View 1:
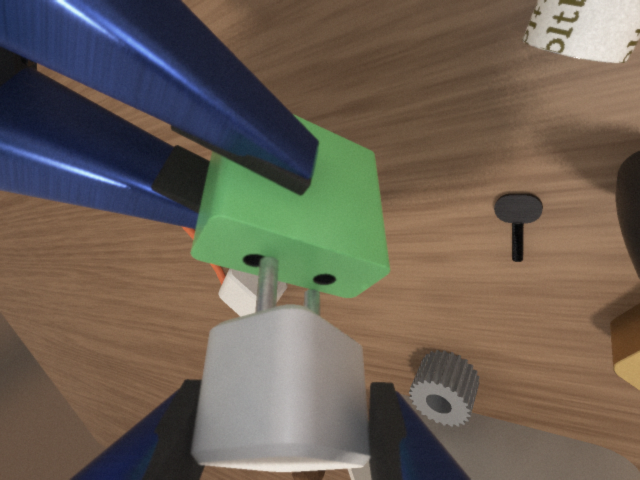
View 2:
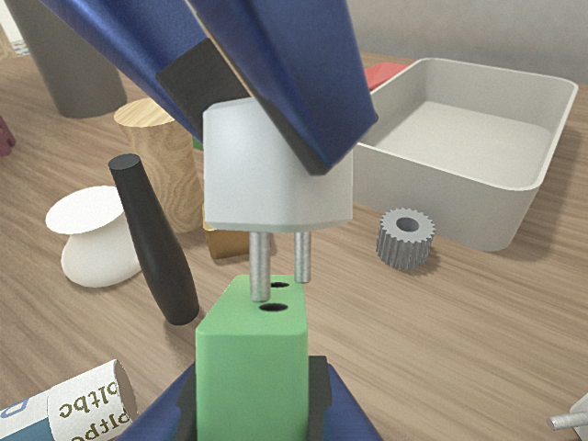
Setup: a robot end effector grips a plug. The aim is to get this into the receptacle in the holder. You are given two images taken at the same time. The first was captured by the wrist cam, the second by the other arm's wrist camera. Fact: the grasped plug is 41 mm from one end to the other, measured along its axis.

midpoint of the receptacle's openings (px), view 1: x=291, y=270
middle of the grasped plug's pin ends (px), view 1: x=292, y=277
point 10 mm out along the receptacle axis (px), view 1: x=290, y=307
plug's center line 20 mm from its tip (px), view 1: x=289, y=356
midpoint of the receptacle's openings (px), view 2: x=275, y=294
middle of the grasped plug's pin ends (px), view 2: x=283, y=290
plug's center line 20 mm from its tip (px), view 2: x=283, y=204
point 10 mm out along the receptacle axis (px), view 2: x=275, y=251
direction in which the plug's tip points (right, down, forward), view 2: [0.00, 1.00, 0.06]
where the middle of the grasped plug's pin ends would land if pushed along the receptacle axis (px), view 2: x=283, y=293
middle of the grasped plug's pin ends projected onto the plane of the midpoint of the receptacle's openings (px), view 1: x=292, y=274

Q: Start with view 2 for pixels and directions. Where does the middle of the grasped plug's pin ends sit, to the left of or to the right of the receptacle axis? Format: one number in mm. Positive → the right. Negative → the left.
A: +1.8

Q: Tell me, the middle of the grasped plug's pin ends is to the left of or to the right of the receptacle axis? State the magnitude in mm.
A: right, 1.8 mm

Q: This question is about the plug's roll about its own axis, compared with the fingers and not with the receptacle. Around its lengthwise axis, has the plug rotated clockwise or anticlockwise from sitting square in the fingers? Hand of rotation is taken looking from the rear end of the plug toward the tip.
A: anticlockwise

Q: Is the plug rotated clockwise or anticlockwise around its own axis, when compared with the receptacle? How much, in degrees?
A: clockwise, 29.4°

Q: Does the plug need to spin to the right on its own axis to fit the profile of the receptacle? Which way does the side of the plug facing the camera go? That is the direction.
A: yes

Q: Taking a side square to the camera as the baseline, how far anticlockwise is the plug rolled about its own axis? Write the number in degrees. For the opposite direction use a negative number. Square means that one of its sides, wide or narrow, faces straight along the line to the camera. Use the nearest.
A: -31.1

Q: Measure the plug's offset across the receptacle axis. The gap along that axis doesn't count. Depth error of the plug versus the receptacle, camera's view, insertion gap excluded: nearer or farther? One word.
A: farther

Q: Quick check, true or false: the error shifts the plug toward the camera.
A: False
